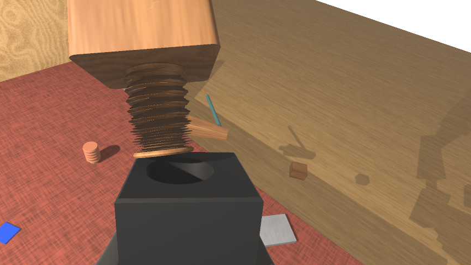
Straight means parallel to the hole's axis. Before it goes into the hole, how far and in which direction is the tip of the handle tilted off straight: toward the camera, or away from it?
17° toward the camera
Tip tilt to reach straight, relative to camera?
17° away from the camera.
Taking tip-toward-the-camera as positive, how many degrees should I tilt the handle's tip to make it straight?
-17 degrees
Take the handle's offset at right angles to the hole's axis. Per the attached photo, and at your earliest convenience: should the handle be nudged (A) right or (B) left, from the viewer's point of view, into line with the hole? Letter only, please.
A
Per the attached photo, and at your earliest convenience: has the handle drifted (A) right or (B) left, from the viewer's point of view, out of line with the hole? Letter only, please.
B
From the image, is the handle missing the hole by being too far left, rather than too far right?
Yes
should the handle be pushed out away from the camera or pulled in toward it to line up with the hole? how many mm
pulled in toward the camera, 4.1 mm
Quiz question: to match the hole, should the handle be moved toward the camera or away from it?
Toward it
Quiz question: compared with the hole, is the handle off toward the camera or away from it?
Away from it
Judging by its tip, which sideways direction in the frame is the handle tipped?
Right
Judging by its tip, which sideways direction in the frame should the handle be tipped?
Left
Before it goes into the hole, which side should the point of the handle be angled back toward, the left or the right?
It should be angled back toward the left.
